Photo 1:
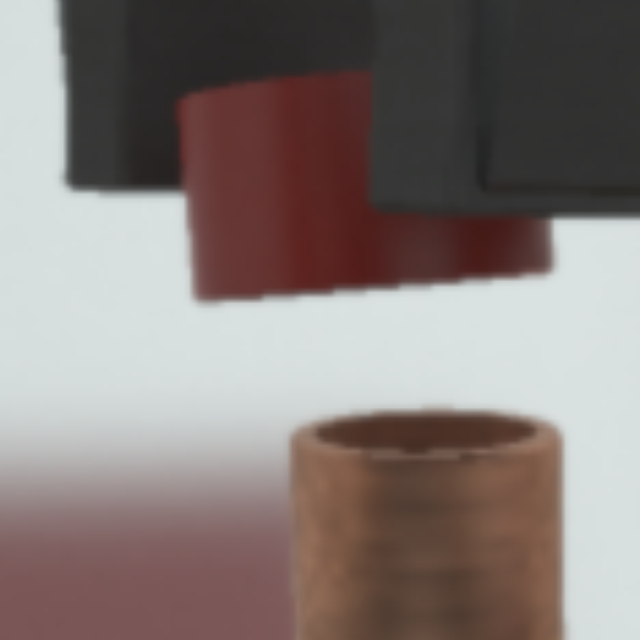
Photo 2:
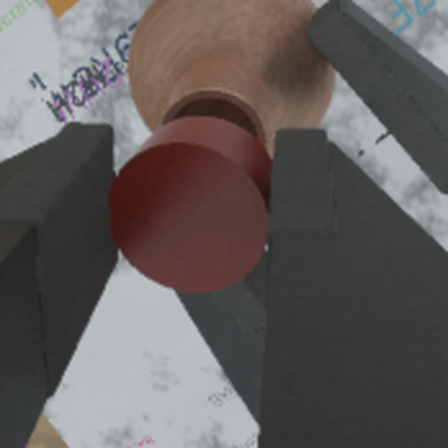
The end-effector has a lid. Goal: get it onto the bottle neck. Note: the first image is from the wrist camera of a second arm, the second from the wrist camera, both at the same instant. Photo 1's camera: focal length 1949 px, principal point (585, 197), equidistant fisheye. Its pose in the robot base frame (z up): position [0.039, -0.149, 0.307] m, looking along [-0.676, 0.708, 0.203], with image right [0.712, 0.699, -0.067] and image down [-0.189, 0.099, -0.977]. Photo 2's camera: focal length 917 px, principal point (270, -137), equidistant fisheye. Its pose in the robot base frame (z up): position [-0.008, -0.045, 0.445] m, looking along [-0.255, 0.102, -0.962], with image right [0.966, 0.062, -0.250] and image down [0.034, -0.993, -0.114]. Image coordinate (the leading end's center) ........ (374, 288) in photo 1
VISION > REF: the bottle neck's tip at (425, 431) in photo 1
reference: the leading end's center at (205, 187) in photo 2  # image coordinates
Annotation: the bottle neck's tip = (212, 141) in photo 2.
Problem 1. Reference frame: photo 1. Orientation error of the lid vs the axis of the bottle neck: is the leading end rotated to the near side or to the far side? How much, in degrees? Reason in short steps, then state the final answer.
If it were straight, the lid would be seen about 84° from end-on
It's seen about 89° from end-on
Its rear end leans 89 - 84 = 5° to the far side, so its leading end points to the near side
Answer: Near side, 5°
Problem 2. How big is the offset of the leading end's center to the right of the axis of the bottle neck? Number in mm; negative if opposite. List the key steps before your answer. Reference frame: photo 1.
Leading end at (374, 288), bottle neck at (425, 431)
Gap along the axis ≈ 8.8 mm
Pushed straight on, it lands at (377, 439)
Its miss has a component of 47.8 px left
Scale that way ≈ 16.97 px/mm
Offset = 47.8 / 16.97 = 2.8 mm
Answer: -2.8
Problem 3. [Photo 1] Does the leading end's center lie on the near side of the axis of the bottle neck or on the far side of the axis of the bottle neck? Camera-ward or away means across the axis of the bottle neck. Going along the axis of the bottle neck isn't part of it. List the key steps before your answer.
Photo 1: leading end at (374, 288), bottle neck at (425, 431)
Photo 2: leading end at (205, 187), bottle neck at (212, 141)
Let g be the gap along the axis, d the offset away from photo 1's camera, and s the offset to the right in photo 1
s ≈ -2.8 mm
In photo 1 it looks 8.3 mm out along the axis: 0.98 g + 0.18 d = 8.3
In photo 2 it looks 0.8 mm across the axis (right is positive): -0.88 d + 0.47 s = 0.8
Solving: g = 8.9 mm, d = -2.4 mm
Answer: Near side
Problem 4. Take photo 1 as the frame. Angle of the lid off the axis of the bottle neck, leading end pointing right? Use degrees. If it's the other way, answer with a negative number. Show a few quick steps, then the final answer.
Leading end at (374, 288)
10 mm back along its center line: (360, 116)
If it were straight, that would be at (372, 115)
The difference has a component of 11.5 px left
At about 17.32 px/mm, that's 11.5 / 17.32 = 0.7 mm
Its rear end leans asin(0.7 / 10) = 4° that way, so its leading end points right
Answer: 4
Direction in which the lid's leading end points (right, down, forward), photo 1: [0.08, 1.00, -0.03]
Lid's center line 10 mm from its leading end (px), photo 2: (188, 215)
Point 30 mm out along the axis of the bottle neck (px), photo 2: (188, 228)
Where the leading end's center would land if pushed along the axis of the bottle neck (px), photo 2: (211, 164)
